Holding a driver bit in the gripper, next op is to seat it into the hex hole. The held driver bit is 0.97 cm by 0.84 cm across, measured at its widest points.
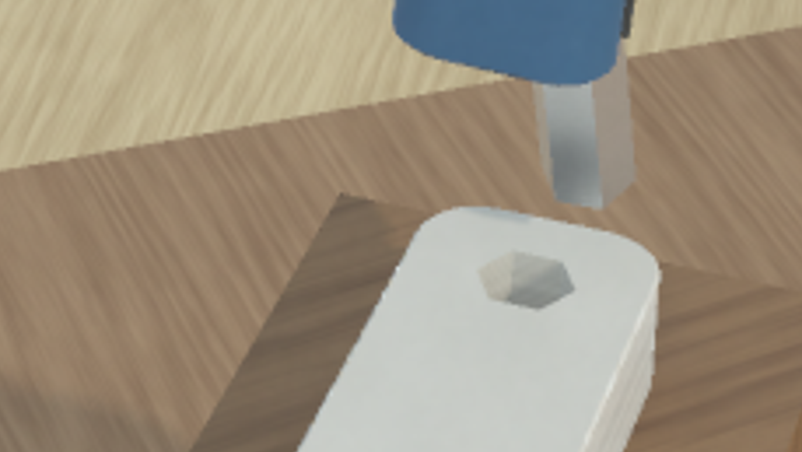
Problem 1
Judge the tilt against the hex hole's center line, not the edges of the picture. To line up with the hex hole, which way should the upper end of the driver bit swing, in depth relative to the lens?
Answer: Away from the lens
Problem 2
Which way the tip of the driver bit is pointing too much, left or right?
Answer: It points too much to the right.
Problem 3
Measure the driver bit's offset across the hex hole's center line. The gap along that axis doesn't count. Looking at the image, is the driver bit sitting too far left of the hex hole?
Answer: No
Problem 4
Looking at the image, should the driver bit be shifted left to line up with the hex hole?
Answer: Yes
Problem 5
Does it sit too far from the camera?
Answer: Yes.
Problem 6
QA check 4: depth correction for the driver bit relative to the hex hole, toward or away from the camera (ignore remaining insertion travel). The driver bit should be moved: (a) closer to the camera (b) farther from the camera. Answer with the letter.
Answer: a
